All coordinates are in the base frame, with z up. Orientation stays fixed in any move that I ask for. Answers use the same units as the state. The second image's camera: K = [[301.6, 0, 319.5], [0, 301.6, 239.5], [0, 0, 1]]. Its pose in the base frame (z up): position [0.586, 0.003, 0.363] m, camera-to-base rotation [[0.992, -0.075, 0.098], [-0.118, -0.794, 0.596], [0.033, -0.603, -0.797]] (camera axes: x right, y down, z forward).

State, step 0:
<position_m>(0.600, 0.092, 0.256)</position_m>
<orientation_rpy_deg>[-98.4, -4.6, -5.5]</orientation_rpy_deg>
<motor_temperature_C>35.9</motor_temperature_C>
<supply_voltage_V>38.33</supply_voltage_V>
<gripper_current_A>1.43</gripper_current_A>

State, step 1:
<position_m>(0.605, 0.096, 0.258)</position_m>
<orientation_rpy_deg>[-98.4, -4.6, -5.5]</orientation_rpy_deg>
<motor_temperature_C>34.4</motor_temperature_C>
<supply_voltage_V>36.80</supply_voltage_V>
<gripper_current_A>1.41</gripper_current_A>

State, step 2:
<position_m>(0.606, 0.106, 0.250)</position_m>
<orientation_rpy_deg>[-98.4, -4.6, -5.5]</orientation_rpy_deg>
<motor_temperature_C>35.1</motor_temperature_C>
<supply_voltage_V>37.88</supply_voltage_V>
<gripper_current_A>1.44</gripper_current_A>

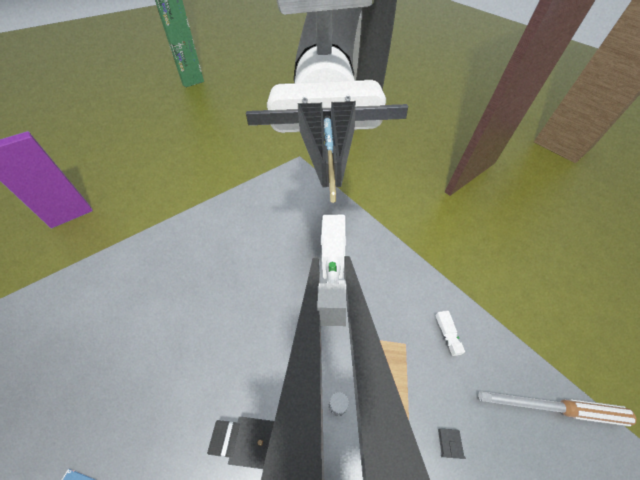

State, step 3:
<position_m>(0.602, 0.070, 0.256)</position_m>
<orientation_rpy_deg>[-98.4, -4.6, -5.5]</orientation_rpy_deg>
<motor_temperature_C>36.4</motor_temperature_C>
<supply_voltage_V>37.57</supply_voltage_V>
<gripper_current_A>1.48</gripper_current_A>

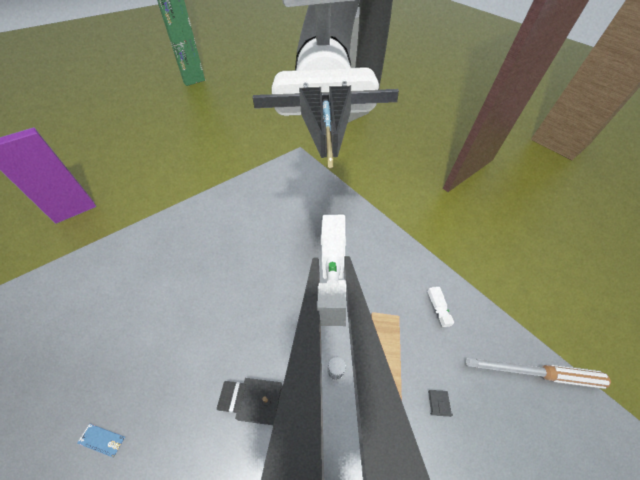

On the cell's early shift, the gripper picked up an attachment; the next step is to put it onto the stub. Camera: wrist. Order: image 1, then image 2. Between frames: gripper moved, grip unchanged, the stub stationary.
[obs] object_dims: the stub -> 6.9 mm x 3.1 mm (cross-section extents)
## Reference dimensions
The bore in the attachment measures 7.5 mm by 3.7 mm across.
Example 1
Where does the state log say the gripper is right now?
(0.602, 0.070, 0.256)
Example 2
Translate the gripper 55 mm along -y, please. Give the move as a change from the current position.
(0.000, -0.055, 0.000)
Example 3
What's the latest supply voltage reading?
37.57 V
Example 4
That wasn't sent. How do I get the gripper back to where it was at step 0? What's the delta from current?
(-0.002, 0.022, 0.000)
